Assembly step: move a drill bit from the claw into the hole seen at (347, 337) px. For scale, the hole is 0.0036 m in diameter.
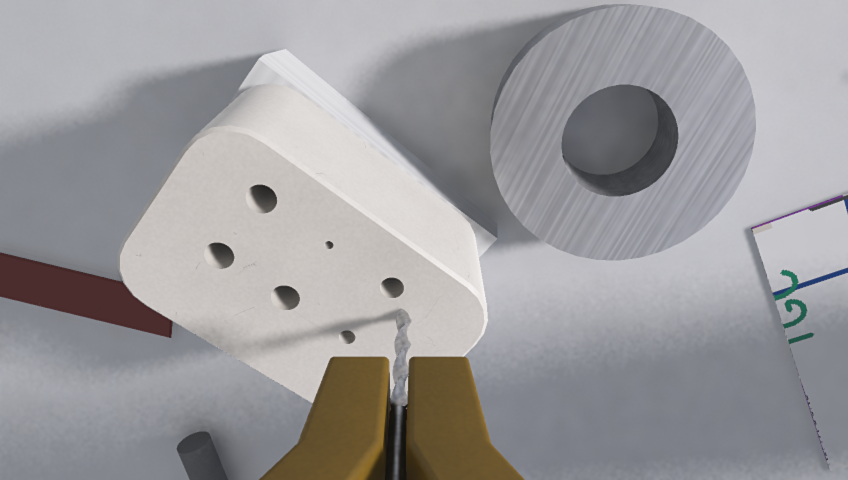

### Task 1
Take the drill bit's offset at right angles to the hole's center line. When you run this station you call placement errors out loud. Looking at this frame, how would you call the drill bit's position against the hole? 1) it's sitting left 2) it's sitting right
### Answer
2

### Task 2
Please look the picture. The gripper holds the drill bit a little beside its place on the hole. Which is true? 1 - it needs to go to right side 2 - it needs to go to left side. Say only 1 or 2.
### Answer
2

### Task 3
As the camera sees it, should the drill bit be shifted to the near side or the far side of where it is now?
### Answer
the far side
